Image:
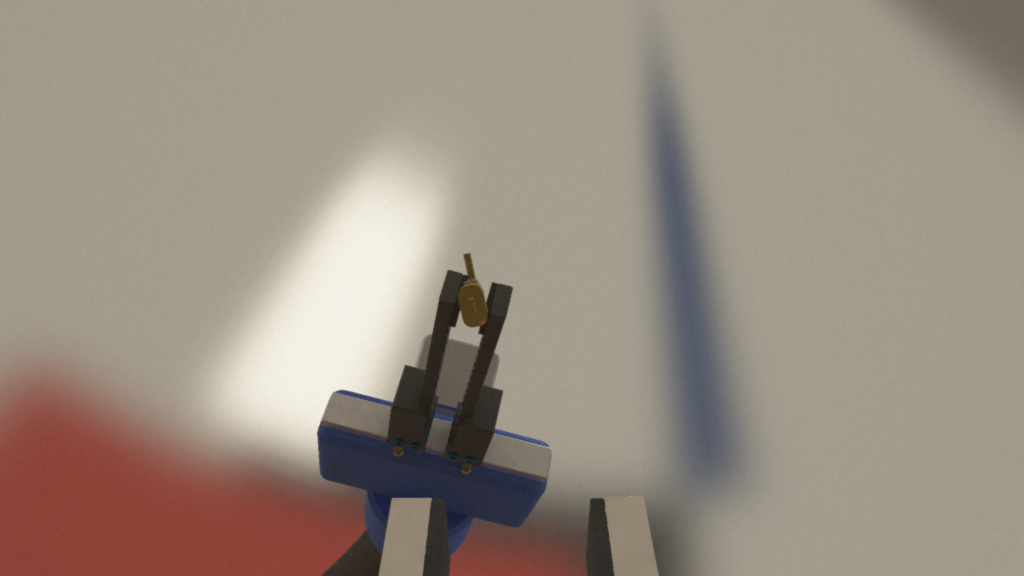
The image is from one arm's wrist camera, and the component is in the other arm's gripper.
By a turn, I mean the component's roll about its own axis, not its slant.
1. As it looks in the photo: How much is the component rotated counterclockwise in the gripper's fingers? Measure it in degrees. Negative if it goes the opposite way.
27

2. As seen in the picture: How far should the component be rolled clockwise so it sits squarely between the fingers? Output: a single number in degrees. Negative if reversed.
27
